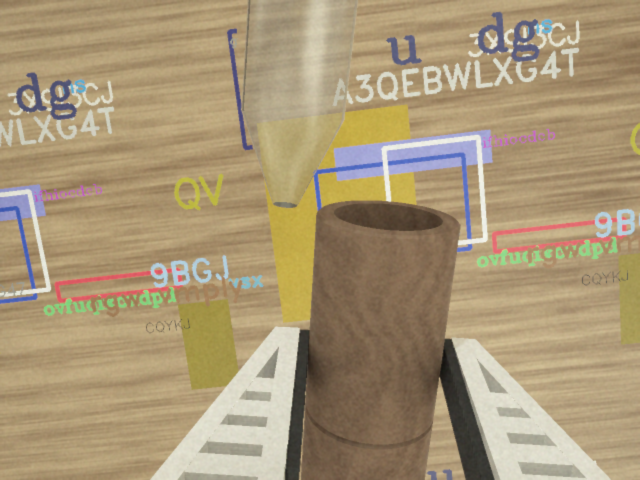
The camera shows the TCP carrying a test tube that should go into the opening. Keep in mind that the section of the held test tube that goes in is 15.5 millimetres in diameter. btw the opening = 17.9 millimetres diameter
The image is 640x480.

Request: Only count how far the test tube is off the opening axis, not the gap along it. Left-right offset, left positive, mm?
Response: 16.7 mm
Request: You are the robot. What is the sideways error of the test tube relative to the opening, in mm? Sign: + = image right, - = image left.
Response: -16.7 mm
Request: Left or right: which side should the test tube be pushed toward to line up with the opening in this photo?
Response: right
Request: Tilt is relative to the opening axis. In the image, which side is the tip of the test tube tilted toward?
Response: Left
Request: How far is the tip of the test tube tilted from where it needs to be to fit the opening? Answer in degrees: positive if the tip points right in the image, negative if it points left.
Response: -3°
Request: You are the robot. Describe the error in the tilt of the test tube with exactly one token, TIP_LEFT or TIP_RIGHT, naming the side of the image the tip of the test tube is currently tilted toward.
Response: TIP_LEFT
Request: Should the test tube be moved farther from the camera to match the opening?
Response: Yes
